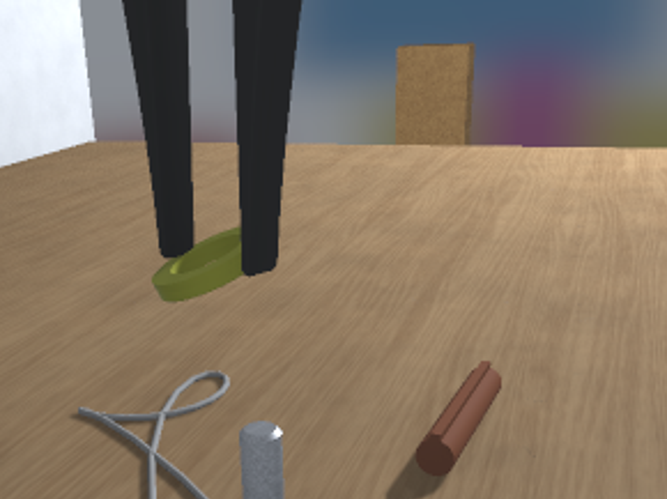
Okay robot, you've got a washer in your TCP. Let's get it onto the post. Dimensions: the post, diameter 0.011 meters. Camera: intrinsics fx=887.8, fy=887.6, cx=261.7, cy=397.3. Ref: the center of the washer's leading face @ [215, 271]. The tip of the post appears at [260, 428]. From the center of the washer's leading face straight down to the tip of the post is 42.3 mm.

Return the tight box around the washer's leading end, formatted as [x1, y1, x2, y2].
[161, 241, 271, 302]
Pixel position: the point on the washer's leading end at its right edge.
[271, 246]
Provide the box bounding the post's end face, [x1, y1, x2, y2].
[243, 421, 276, 435]
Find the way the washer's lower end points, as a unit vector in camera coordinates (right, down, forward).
[0.41, 0.82, 0.40]
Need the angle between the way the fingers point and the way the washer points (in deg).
24°
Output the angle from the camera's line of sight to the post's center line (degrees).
64°
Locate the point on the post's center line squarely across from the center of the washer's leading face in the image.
[252, 267]
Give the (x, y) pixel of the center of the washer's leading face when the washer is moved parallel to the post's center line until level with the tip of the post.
[226, 432]
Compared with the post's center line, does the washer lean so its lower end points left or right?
Right
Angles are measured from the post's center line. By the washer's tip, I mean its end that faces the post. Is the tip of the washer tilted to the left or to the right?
The tip is tilted to the right.
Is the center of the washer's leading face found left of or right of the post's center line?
Left
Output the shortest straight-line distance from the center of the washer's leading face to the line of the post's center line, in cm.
0.89 cm
